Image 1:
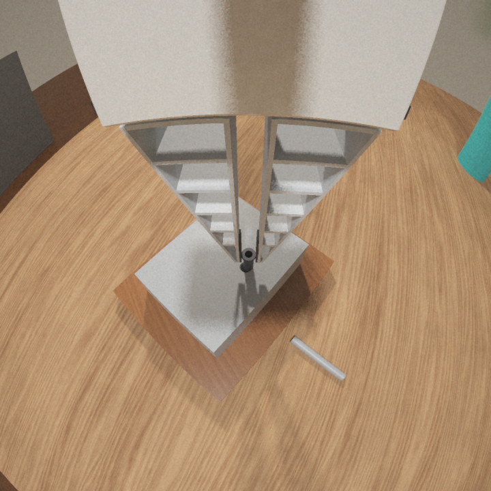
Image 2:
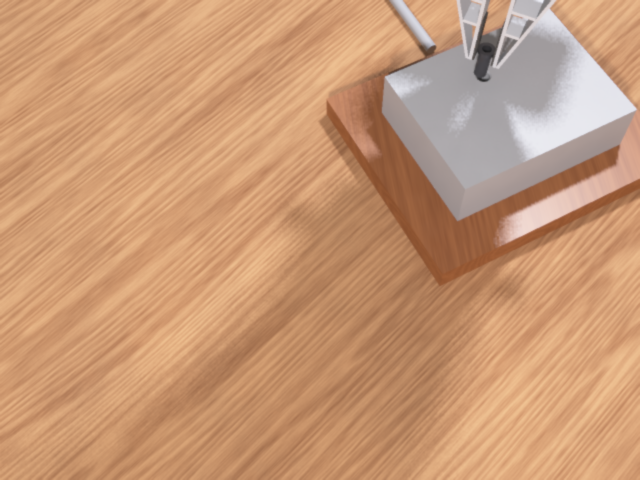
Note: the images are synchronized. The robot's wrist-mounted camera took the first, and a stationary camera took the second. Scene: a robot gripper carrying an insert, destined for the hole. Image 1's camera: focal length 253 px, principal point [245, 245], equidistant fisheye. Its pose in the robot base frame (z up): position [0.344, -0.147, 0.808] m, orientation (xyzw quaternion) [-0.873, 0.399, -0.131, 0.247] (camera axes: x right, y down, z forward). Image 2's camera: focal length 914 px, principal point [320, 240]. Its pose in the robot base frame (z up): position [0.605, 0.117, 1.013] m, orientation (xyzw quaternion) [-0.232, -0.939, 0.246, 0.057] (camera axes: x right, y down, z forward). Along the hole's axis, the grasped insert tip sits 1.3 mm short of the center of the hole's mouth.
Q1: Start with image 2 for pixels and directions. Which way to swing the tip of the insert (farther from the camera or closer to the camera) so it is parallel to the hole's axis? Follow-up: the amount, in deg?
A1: 2° farther
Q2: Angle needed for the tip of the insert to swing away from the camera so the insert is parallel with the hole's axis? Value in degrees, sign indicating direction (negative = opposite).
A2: 2
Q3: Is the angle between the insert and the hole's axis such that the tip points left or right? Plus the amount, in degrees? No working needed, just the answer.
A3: 2° left
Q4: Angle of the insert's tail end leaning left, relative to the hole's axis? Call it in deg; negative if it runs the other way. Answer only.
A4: -2
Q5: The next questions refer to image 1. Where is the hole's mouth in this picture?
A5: [245, 267]
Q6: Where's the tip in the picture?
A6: [248, 266]
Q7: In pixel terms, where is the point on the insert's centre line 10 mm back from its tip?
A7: [248, 259]
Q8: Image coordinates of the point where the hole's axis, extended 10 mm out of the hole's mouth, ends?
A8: [246, 259]
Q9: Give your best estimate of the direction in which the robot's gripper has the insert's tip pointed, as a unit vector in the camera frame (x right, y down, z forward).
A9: [0.00, 0.50, 0.87]
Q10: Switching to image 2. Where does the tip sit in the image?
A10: [480, 72]
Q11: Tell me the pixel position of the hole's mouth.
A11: [483, 75]
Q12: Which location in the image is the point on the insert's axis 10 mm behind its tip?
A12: [484, 58]
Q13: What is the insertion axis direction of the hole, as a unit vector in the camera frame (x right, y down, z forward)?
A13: [0.01, 0.49, 0.87]
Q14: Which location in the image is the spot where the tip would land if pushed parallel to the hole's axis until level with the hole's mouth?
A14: [479, 74]
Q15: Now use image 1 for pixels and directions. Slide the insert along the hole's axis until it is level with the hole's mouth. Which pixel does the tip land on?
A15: [248, 267]
